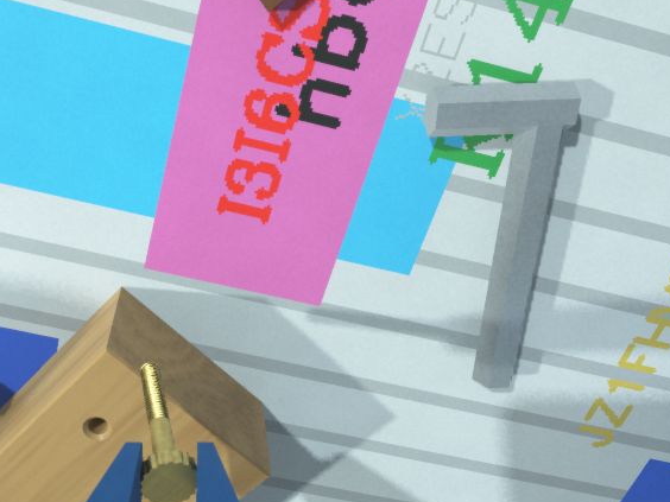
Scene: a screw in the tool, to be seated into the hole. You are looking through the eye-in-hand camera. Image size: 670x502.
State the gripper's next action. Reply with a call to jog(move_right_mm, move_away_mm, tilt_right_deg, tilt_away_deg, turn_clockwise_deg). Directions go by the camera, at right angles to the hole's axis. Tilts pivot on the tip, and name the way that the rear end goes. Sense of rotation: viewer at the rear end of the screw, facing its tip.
jog(-8.4, 17.5, -10, -2, 0)
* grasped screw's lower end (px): (149, 370)
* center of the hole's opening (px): (97, 428)
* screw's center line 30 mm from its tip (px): (168, 474)
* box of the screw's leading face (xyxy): [139, 361, 159, 378]
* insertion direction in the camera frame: [0.00, -0.48, 0.88]
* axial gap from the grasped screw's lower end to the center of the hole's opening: 2 mm
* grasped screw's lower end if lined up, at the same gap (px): (96, 433)
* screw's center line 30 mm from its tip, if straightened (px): (137, 467)
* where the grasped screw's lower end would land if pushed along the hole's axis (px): (150, 366)
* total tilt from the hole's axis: 10°
